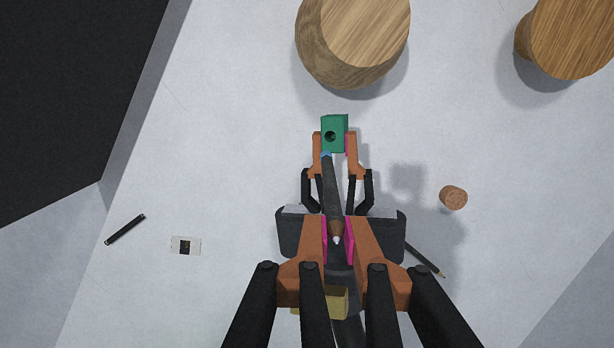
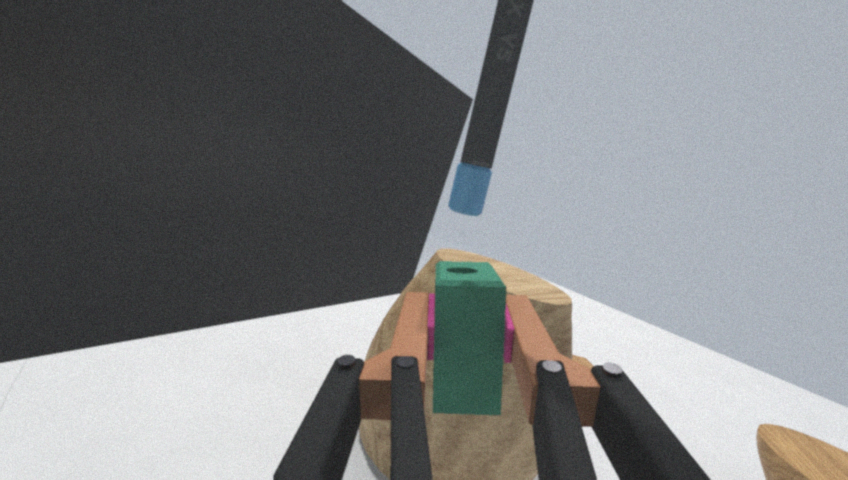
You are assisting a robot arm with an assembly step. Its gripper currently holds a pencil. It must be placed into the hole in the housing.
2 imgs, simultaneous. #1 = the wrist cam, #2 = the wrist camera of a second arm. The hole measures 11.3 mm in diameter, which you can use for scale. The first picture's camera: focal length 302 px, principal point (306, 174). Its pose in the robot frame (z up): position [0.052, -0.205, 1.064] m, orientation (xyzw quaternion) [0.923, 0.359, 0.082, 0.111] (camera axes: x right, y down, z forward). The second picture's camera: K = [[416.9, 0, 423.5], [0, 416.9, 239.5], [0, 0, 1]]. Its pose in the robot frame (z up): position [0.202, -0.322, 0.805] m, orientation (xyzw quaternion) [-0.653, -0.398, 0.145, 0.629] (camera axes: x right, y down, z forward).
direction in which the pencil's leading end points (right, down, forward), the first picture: [0.03, -0.32, 0.95]
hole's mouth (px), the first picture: (330, 136)
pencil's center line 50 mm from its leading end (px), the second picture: (505, 42)
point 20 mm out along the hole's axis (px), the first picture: (326, 139)
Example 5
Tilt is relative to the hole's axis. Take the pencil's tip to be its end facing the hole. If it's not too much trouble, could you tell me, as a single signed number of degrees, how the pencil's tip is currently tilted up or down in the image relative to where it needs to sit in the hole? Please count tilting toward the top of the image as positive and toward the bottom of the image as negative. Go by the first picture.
+5°
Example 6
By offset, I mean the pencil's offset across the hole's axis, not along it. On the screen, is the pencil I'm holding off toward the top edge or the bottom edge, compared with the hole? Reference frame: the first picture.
bottom
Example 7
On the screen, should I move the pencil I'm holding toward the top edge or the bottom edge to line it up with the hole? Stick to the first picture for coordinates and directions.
top
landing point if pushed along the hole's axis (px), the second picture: (462, 279)
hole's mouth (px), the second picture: (461, 270)
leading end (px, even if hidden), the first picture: (325, 155)
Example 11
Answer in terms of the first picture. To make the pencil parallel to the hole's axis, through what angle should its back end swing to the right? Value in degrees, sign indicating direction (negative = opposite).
-12
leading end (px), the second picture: (464, 212)
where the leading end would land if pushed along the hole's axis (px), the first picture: (329, 151)
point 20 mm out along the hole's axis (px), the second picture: (463, 213)
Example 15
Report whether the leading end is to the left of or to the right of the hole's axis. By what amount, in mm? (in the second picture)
right, 0.2 mm
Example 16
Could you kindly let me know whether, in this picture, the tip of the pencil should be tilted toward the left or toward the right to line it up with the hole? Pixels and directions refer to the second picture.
The tip should be tilted toward the right.
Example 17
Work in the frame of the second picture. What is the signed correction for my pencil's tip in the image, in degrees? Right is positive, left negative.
12°
